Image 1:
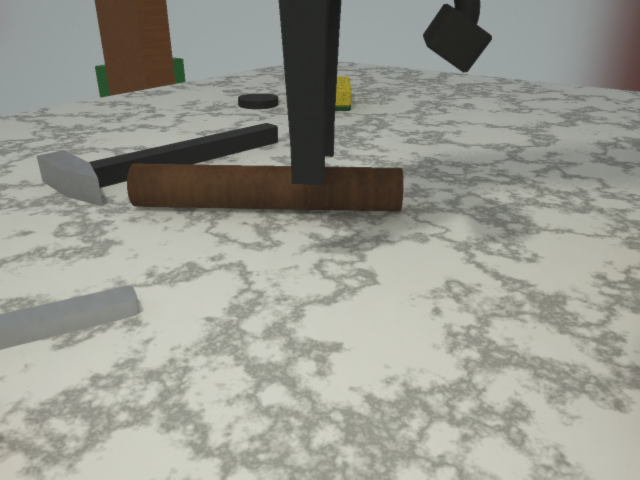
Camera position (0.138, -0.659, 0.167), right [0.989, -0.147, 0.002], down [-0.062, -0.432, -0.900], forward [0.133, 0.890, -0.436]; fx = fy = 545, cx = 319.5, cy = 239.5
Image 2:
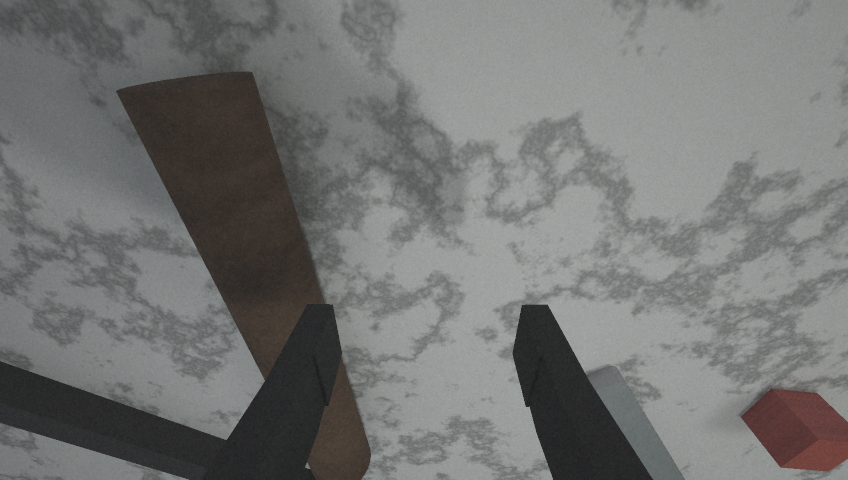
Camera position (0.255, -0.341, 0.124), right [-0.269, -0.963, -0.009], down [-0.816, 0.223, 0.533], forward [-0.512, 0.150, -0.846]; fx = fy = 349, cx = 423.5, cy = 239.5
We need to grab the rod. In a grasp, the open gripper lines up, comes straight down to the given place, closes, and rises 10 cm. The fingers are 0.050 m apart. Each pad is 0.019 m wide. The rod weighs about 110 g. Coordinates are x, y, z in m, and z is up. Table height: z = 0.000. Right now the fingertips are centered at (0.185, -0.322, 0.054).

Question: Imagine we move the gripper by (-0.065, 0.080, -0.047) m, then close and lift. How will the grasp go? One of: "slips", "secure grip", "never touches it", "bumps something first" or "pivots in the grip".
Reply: secure grip

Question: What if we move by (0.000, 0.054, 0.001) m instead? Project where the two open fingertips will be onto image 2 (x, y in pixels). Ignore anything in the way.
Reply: (172, 364) and (337, 365)

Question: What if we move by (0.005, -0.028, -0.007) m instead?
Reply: (429, 279) and (610, 280)

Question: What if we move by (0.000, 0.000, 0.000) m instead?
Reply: (336, 330) and (514, 330)

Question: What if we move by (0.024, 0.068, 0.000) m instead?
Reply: (74, 314) and (256, 315)

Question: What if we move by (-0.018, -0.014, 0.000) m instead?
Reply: (405, 361) and (572, 362)

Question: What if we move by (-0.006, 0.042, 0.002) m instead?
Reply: (216, 373) and (381, 374)

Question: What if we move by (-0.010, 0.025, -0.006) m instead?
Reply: (282, 350) and (438, 350)
